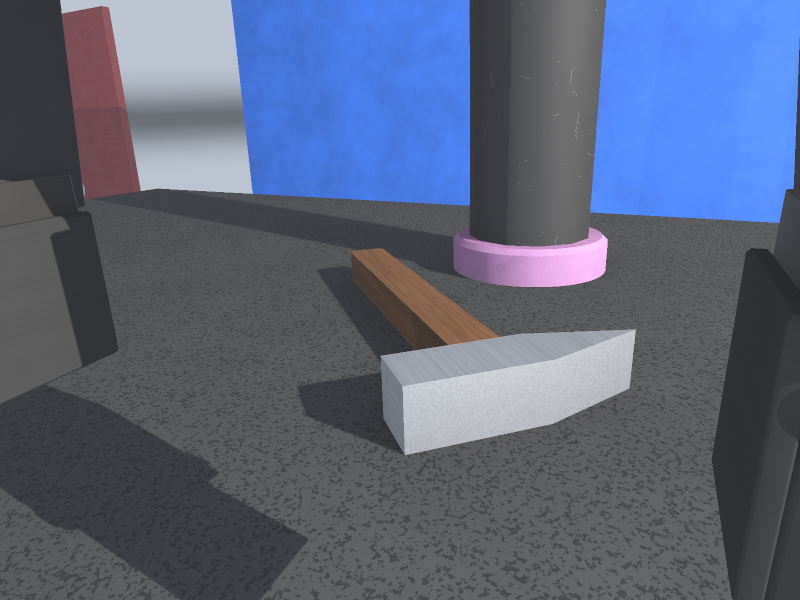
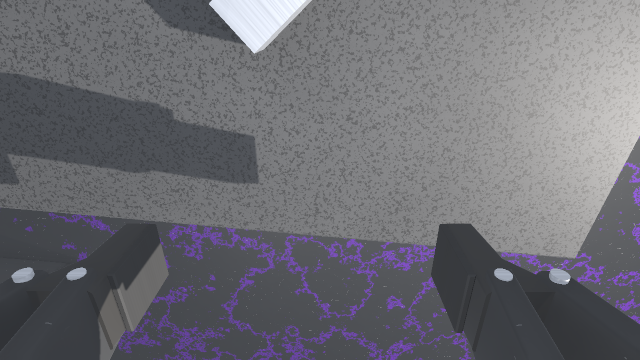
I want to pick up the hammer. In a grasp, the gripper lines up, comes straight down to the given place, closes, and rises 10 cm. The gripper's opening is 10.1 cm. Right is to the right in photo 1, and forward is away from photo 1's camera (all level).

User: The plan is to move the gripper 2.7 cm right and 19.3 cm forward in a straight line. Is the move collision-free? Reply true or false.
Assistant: true
